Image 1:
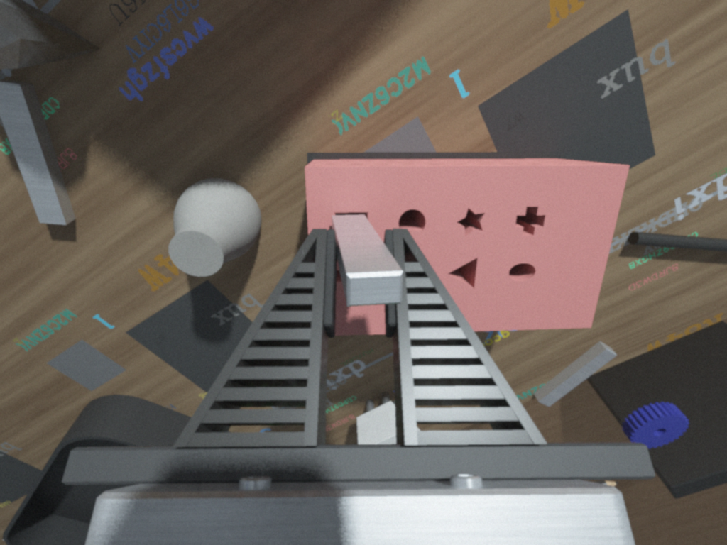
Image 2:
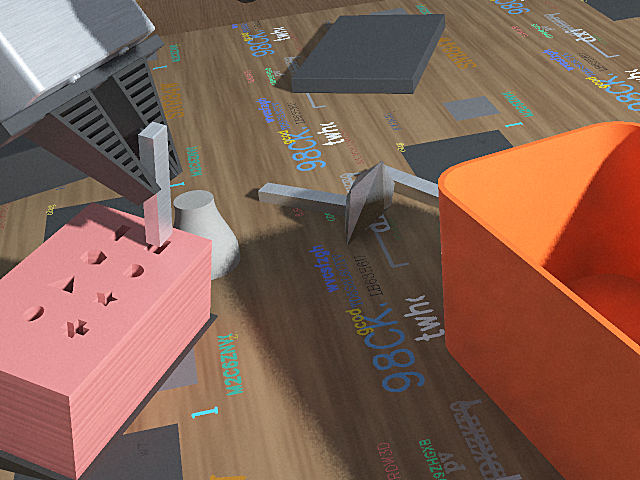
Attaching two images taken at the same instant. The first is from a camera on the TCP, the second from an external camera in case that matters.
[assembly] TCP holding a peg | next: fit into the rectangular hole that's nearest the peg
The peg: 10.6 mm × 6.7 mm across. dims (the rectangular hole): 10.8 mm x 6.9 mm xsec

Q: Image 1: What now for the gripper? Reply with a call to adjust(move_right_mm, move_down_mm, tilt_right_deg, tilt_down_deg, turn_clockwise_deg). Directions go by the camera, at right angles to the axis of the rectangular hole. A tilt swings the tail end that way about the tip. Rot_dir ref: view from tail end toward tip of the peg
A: adjust(1.1, 0.2, -4, 0, 0)
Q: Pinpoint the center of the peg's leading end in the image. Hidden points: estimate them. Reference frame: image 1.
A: (348, 224)
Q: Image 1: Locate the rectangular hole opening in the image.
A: (351, 223)
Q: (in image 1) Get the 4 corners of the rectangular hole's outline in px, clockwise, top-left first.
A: (334, 213), (367, 213), (367, 233), (335, 233)
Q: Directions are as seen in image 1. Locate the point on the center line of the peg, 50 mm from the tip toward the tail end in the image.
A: (371, 279)
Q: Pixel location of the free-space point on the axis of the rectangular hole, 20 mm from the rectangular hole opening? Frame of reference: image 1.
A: (353, 238)
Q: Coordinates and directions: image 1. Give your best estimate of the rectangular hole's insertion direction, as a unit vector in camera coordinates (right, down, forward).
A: [-0.06, -0.34, 0.94]
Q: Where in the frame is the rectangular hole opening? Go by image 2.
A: (157, 245)
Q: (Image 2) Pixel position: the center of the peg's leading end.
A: (159, 238)
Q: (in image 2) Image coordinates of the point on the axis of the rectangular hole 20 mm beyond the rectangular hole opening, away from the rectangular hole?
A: (157, 206)
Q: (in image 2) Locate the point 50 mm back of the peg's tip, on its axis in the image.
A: (153, 140)
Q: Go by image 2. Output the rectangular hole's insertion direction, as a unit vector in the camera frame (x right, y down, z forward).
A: [-0.09, 0.81, 0.58]
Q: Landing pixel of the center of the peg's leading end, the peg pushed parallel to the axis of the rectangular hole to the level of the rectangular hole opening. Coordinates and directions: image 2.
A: (159, 243)
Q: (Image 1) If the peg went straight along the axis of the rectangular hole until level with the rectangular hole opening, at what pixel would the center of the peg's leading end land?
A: (348, 223)
